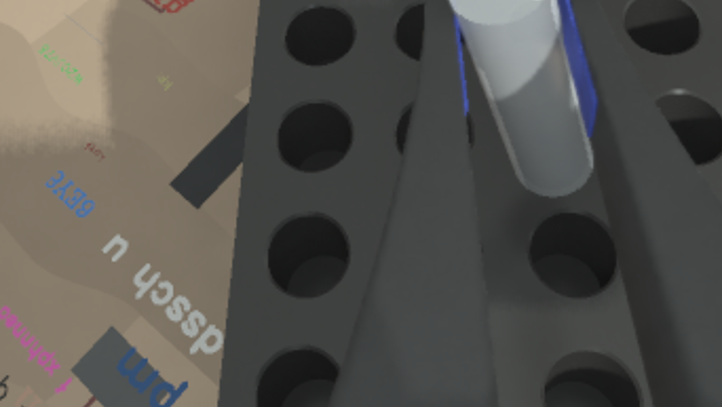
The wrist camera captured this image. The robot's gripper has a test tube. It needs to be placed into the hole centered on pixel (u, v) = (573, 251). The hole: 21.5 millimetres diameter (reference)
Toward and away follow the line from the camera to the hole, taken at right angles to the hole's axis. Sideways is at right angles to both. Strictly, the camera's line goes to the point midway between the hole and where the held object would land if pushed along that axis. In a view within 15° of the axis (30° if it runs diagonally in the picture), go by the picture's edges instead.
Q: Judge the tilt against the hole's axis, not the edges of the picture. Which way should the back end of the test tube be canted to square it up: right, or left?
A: It should be canted right.
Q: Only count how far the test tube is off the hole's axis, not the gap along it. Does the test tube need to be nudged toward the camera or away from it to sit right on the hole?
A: Toward it
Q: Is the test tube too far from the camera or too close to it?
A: Too far from the camera, by 12.6 mm.
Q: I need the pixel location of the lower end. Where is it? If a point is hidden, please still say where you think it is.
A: (553, 161)
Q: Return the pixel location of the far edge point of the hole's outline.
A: (581, 213)
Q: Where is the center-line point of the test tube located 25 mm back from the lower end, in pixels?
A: (537, 110)
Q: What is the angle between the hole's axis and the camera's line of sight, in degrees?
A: 20.4
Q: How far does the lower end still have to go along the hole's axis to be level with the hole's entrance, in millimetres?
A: 21.6 mm
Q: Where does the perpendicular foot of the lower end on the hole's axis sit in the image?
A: (582, 220)
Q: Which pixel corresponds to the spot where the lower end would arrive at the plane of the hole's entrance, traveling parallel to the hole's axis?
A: (547, 196)
